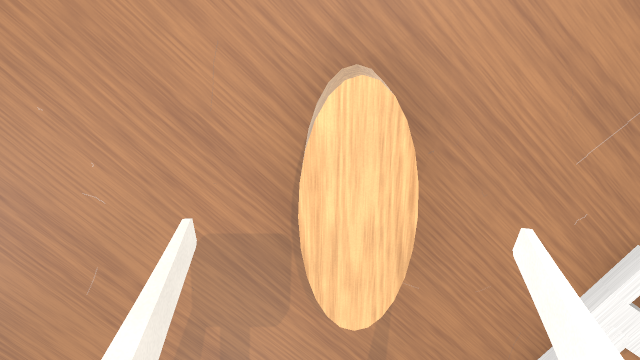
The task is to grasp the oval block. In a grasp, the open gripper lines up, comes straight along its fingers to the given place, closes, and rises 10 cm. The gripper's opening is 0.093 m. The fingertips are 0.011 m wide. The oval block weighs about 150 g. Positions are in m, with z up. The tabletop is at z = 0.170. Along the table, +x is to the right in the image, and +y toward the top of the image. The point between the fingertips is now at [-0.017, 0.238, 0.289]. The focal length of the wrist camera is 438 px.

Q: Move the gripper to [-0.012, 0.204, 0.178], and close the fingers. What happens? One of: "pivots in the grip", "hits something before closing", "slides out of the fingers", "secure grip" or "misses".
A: secure grip

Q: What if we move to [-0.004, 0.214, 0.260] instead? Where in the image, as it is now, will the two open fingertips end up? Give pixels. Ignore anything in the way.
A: [259, 249] and [510, 256]

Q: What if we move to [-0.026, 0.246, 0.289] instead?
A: [160, 205] and [489, 214]

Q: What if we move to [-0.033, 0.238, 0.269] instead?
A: [164, 200] and [442, 208]
